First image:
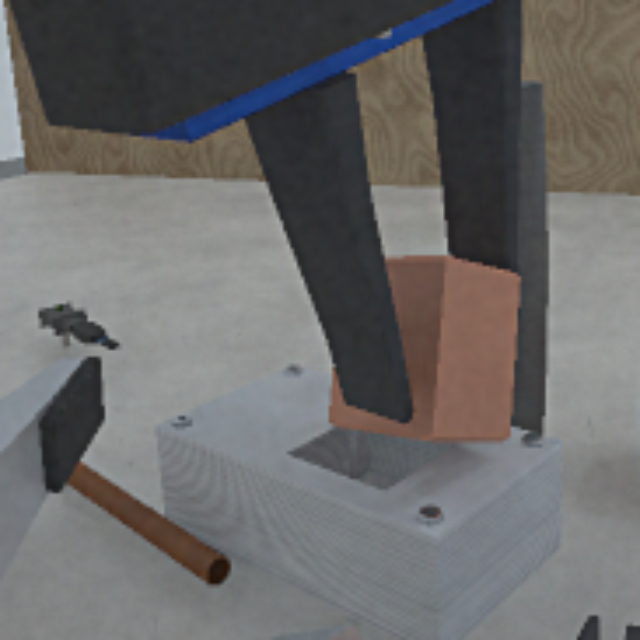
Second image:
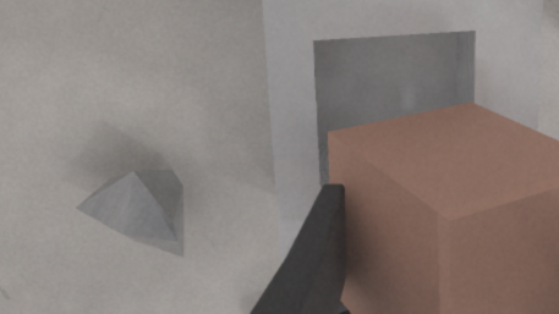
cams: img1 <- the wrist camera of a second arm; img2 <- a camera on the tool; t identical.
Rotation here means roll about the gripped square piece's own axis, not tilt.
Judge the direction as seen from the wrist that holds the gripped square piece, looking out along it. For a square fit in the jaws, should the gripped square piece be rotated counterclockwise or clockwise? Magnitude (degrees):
clockwise, 2°
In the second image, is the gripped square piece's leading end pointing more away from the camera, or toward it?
away
